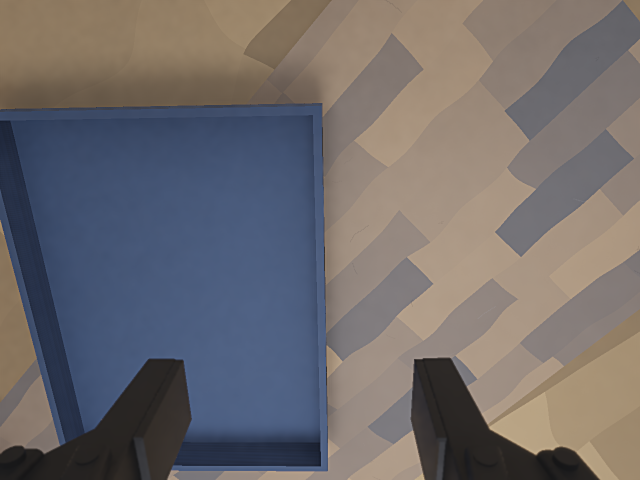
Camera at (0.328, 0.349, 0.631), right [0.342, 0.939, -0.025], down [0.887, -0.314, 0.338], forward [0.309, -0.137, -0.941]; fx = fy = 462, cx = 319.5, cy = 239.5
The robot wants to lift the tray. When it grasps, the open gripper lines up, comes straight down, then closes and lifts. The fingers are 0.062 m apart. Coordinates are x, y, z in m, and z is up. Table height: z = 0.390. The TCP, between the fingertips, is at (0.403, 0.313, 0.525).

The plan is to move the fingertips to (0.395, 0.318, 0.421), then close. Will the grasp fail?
Yes.

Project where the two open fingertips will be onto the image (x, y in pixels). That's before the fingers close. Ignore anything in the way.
(253, 237) and (382, 236)

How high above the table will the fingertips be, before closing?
0.031 m

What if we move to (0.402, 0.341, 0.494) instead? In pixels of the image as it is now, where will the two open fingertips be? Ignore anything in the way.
(291, 307) and (479, 305)

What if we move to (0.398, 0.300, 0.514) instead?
(154, 367) and (361, 366)

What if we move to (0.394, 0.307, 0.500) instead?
(182, 325) and (373, 324)

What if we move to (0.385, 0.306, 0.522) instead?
(142, 339) and (368, 338)

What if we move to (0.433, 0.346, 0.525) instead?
(335, 441) and (552, 442)

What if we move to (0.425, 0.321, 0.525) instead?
(246, 442) and (460, 443)

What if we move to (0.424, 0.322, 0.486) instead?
(264, 360) and (433, 360)

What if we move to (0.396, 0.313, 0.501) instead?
(200, 327) and (394, 326)
